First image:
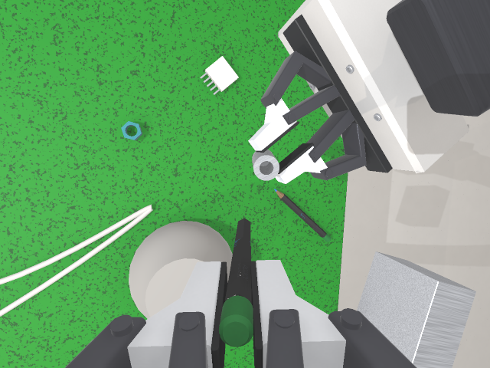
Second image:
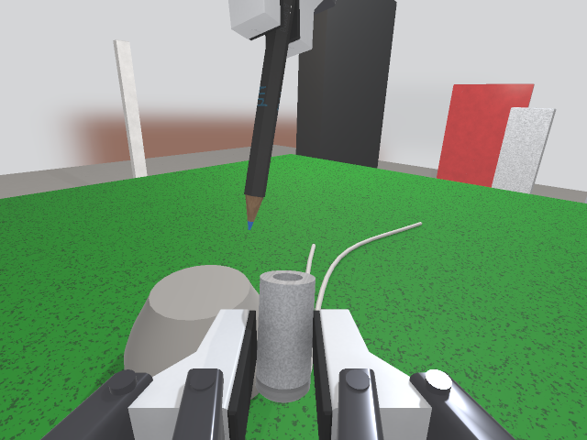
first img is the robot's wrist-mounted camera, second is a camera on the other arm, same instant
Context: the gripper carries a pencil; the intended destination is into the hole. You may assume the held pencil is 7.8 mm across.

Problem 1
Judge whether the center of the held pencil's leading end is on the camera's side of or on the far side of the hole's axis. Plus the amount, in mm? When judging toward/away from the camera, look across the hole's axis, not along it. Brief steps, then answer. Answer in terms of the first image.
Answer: The first image: leading end at (244, 218), hole at (266, 168)
The second image: leading end at (249, 229), hole at (287, 276)
Let g be the gap along the axis, d the offset away from the first image's camera, and s the offset to the right in the first image
s ≈ -16.8 mm
In the first image it looks 22.8 mm out along the axis: 0.22 g + 0.95 d + 0.24 s = 22.8
In the second image it looks 16.2 mm out along the axis: 0.97 g + 0.12 d - 0.22 s = 16.2
Solving: g = 9.7 mm, d = 26.0 mm
=> Far side, 26.0 mm

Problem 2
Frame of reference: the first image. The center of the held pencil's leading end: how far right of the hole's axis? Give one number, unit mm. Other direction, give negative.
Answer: -16.8

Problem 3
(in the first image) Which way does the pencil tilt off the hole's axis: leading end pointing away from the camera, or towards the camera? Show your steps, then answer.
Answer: If it were straight, the pencil would be seen about 23° from end-on
It's seen about 15° from end-on
Its tail end leans 23 - 15 = 8° towards the camera, so its leading end points away from the camera
=> Away

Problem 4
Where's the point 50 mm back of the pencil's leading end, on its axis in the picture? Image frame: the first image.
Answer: (242, 252)

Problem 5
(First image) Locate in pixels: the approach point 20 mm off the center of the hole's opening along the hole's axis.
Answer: (269, 175)

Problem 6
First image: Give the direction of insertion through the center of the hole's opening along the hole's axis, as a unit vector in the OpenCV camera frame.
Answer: [0.00, -0.24, 0.97]

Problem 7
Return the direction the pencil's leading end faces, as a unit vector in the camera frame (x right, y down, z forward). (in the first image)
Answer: [0.02, -0.11, 0.99]

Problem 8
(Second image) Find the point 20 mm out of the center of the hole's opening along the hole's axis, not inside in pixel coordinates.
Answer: (291, 205)

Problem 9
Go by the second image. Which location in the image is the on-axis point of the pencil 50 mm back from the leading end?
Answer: (270, 89)

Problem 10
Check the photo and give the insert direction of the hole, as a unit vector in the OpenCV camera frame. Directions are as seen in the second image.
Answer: [-0.05, 1.00, 0.05]

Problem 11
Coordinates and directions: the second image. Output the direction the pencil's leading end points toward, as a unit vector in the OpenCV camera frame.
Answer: [-0.16, 0.98, 0.11]

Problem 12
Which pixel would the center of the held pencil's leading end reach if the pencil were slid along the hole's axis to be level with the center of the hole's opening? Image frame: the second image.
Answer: (248, 256)

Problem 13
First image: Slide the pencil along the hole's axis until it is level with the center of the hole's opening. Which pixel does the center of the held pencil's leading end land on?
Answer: (244, 212)

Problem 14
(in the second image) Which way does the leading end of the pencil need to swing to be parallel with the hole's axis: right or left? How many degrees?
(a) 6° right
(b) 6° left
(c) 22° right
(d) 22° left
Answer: a
